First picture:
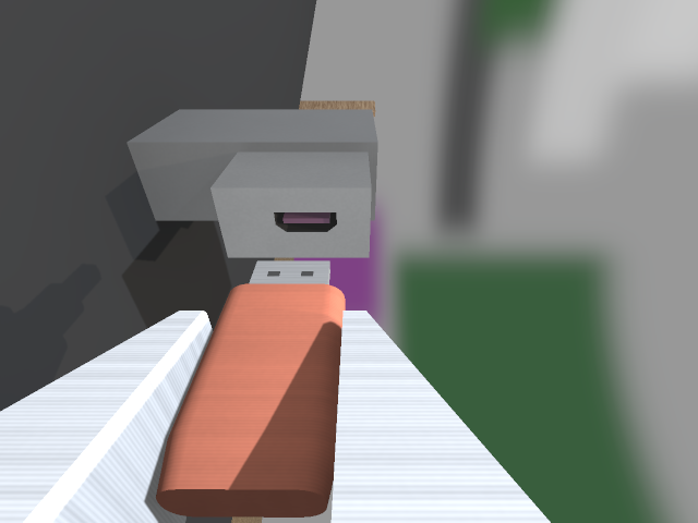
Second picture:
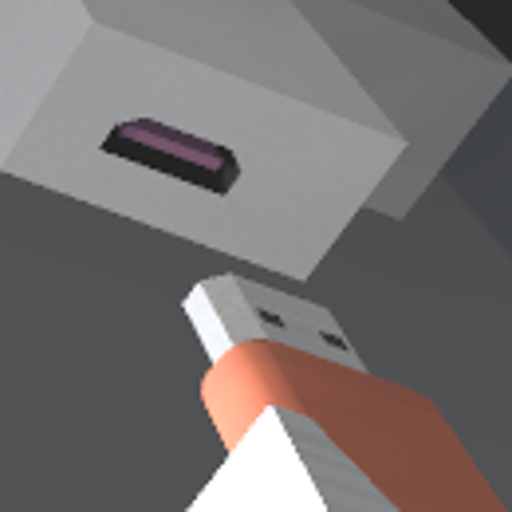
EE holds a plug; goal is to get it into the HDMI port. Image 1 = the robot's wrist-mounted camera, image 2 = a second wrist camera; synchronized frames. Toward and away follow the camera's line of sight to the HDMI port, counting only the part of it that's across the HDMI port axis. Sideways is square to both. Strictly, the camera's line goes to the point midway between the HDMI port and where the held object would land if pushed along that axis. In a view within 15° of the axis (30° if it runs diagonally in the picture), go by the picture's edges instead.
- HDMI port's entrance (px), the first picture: [306, 222]
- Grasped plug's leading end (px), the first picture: [294, 269]
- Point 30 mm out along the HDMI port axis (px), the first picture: [287, 309]
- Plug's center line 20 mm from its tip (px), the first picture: [277, 348]
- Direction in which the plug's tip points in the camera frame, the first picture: [0.00, -0.59, 0.81]
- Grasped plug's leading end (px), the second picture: [264, 307]
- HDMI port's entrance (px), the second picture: [175, 153]
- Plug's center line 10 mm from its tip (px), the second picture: [323, 409]
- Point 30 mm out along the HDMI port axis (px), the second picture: [329, 421]
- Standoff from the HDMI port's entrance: 18.8 mm
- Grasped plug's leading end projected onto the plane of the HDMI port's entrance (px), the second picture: [176, 155]
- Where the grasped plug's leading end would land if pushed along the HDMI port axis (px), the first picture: [305, 221]

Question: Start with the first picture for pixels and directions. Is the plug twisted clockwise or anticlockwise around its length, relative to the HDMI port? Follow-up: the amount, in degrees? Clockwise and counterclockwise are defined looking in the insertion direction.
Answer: 0.0°

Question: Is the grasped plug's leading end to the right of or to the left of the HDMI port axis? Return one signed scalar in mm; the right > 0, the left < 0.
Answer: -0.2
